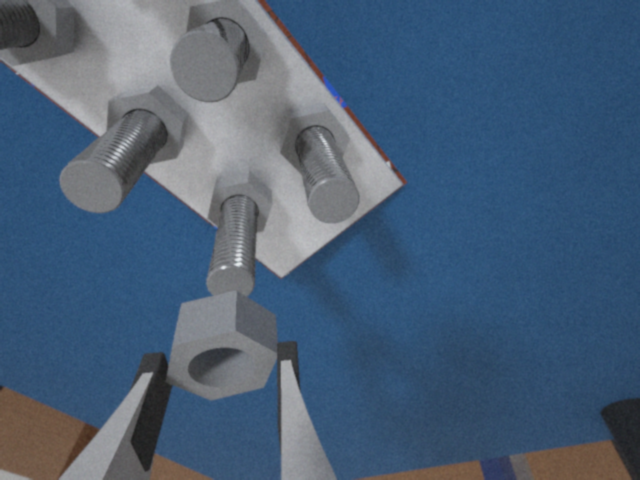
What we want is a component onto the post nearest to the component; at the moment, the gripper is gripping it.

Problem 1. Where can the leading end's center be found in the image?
(224, 326)

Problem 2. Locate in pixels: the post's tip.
(230, 285)

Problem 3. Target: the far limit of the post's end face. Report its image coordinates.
(228, 301)

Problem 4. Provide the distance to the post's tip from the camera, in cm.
15.5 cm

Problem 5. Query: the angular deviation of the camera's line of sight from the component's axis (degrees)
50

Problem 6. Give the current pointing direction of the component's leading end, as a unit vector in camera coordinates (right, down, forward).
[-0.16, -0.58, 0.79]

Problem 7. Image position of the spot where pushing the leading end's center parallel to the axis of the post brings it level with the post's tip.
(230, 283)

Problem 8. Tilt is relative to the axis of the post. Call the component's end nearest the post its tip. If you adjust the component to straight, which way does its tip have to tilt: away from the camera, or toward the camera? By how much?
Away from the camera, 3 degrees

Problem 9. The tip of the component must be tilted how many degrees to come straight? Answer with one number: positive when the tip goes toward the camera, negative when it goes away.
-3°

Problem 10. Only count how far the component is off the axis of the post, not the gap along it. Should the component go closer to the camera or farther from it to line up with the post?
Farther

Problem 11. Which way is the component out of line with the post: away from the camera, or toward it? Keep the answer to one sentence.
It is out of line toward the camera.

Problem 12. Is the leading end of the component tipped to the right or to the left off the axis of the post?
Left

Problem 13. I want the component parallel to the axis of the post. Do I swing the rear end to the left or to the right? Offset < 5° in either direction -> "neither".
neither

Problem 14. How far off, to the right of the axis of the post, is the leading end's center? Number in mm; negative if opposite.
-0.2
